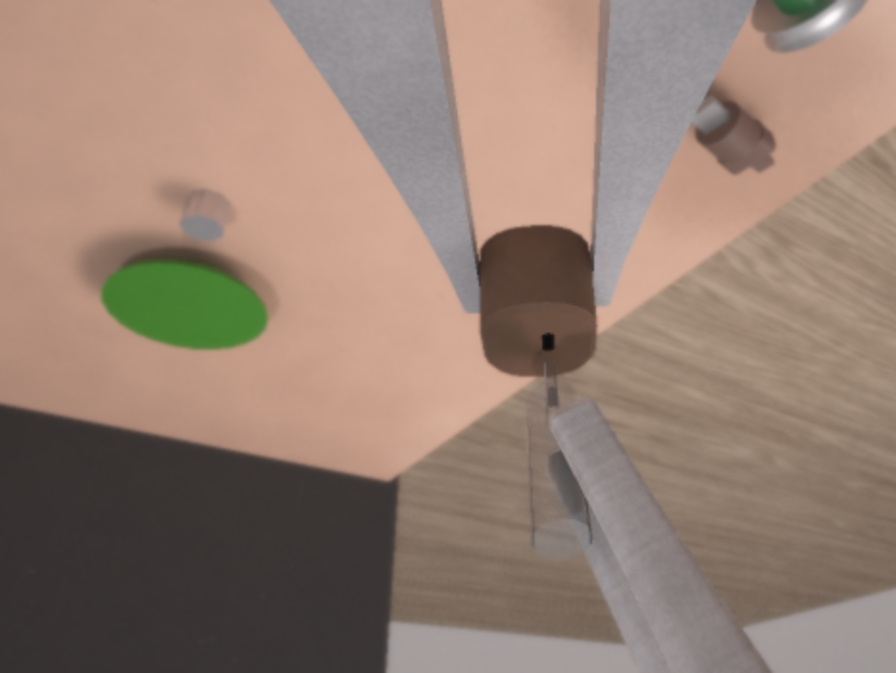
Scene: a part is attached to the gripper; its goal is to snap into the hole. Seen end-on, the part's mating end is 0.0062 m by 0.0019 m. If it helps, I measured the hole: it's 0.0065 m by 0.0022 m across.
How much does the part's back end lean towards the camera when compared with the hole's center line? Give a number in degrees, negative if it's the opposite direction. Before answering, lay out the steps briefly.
If it were straight, the part would be seen about 65° from end-on
It's seen about 56° from end-on
Its back end leans 65 - 56 = 9° nearer to the camera, so its tip points further from the camera
Final answer: 9
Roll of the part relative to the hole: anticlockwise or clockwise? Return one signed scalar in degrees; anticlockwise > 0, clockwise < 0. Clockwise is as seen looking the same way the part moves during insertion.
-3
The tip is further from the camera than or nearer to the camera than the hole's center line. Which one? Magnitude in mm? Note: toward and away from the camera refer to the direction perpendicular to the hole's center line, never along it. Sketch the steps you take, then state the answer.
Tip at [549, 369], hole at [548, 342]
Gap along the axis ≈ 2.7 mm
Pushed straight in, it lands at [548, 355]
Its miss has a component of 13.2 px further from the camera
Scale that way ≈ 2.66 px/mm
Offset = 13.2 / 2.66 = 5.0 mm
Final answer: Further, 5.0 mm
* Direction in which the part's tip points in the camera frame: [-0.04, -0.74, 0.67]
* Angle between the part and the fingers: 25°
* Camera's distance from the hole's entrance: 12.5 cm
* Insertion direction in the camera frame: [-0.04, -0.84, 0.54]
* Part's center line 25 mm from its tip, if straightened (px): [558, 518]
